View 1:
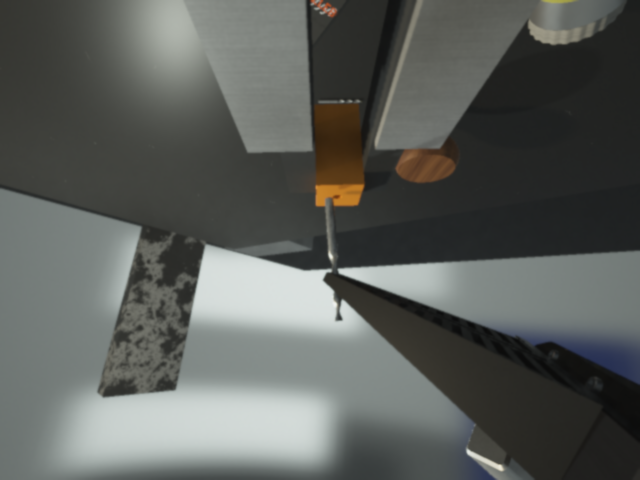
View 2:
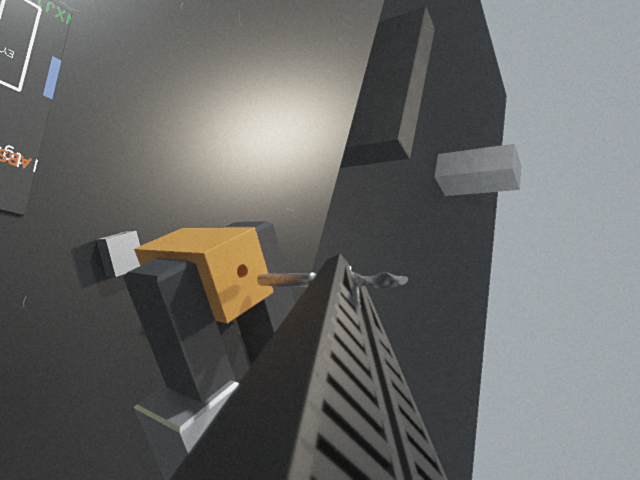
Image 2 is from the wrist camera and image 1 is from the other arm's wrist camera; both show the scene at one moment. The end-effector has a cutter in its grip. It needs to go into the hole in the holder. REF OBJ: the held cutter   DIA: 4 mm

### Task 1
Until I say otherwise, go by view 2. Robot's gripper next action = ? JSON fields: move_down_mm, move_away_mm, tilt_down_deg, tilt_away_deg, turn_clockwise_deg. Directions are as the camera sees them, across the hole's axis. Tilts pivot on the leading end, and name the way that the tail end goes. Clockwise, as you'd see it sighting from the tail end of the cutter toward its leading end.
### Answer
{"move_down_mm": -2.1, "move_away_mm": -6.0, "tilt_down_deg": 4, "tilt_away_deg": 5, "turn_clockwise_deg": 0}
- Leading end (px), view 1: [329, 198]
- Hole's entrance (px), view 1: [337, 196]
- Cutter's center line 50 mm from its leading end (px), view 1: [337, 309]
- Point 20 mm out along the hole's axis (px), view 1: [339, 237]
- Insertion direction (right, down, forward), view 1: [-0.02, -0.96, 0.27]
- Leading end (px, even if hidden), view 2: [261, 279]
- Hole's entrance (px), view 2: [242, 271]
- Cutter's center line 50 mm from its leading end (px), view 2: [386, 280]
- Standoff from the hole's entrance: 3 mm
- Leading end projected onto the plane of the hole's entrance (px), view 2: [255, 279]
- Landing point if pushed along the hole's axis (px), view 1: [328, 192]
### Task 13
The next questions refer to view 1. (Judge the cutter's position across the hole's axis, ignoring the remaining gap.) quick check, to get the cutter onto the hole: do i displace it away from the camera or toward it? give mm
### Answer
away from the camera, 5 mm
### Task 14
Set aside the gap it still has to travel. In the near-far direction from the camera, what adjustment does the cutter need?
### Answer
Move it farther from the camera.
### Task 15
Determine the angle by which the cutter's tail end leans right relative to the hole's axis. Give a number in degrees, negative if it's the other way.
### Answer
2.3
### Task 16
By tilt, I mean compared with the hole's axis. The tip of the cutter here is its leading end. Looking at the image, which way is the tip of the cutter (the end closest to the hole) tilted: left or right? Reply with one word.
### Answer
left
